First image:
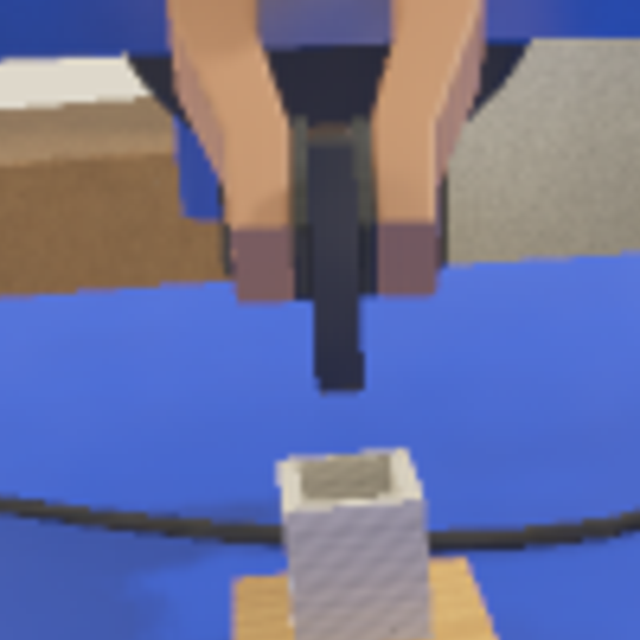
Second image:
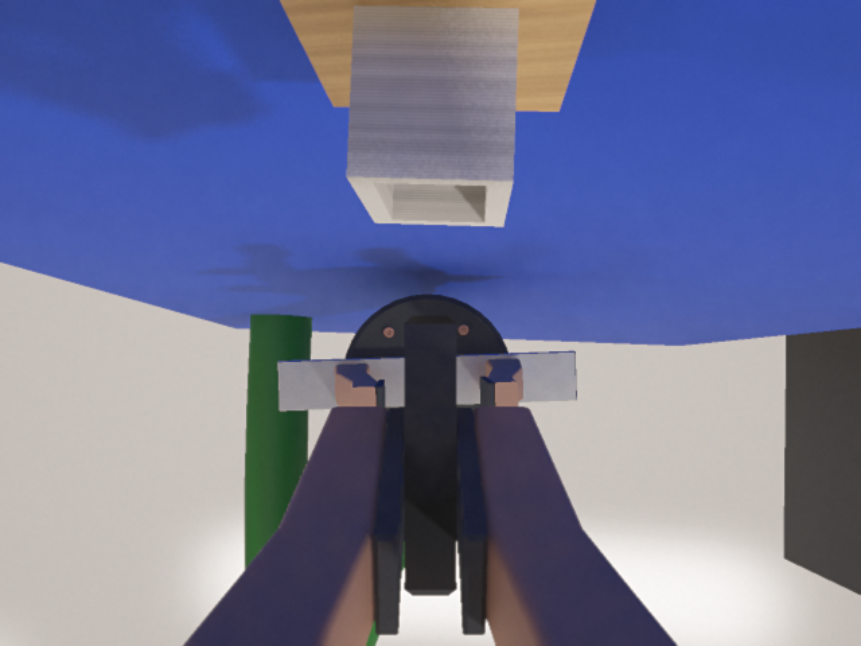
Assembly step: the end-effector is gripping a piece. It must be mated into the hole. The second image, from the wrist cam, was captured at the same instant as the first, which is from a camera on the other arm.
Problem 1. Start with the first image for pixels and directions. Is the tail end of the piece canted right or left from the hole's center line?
Right
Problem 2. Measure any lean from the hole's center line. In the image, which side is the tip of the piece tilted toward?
Left
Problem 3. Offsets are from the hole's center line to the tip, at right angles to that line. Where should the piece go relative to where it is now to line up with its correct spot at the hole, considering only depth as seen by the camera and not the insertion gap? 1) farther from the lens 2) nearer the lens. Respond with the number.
1
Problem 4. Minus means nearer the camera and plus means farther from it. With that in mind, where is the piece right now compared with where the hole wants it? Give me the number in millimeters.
-4.3 mm
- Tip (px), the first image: (339, 383)
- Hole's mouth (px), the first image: (347, 478)
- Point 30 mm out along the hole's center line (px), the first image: (331, 265)
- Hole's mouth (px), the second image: (434, 204)
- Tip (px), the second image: (430, 319)
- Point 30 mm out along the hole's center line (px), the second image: (426, 439)
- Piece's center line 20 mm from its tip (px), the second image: (430, 471)
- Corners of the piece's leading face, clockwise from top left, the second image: (412, 315), (448, 315), (446, 322), (414, 322)
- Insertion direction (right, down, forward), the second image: [0.04, -1.00, 0.06]
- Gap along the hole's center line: 14.5 mm
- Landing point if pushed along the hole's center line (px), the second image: (434, 211)
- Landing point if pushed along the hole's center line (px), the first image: (348, 486)
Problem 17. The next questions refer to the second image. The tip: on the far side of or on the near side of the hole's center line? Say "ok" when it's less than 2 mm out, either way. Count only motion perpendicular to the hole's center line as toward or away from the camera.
Far side
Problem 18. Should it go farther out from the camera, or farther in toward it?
Farther in toward the camera, 4.3 mm.
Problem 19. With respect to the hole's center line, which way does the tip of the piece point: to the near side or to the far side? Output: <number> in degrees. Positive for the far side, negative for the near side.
0
